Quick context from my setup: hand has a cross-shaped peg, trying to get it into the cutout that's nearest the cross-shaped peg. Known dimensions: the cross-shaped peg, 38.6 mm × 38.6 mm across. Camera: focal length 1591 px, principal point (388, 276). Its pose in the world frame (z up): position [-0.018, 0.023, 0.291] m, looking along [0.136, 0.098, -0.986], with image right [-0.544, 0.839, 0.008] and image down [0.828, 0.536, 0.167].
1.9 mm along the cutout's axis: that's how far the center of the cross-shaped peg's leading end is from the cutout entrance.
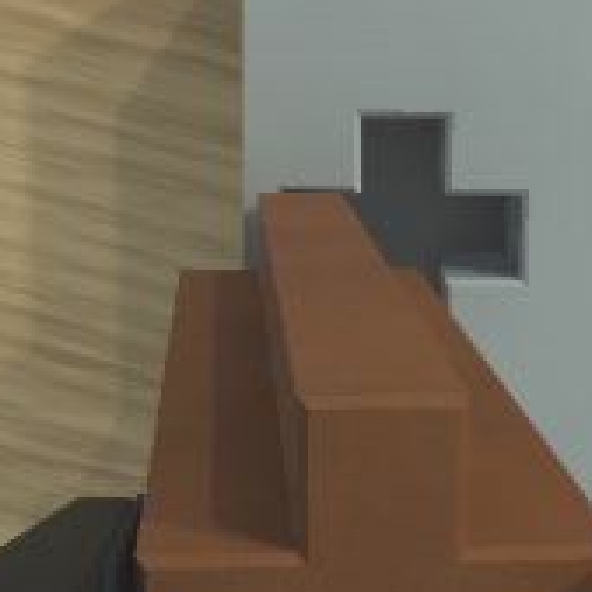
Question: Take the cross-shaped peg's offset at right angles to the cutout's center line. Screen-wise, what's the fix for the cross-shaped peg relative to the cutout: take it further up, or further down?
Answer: Take it further up on the screen.

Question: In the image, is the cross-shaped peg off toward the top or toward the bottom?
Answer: Bottom

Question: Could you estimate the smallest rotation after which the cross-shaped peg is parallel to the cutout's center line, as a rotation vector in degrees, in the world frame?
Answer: [5, 3, 0]

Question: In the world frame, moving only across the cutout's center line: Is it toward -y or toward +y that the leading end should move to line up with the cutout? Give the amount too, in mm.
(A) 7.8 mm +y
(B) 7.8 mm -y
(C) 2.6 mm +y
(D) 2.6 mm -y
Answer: A

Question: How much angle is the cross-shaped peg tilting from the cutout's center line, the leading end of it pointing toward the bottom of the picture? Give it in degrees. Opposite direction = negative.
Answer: 0

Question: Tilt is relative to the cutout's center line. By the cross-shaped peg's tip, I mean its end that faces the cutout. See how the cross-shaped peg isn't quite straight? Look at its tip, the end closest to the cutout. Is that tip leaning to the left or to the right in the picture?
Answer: Left

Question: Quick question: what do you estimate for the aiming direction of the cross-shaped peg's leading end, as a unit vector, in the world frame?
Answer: [0.05, -0.08, -1.00]
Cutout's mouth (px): (402, 237)
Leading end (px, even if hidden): (299, 308)
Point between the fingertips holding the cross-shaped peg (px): (372, 564)
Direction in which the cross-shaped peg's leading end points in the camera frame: [-0.10, -0.17, 0.98]
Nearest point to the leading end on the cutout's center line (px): (402, 238)
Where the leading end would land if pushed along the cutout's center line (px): (299, 306)
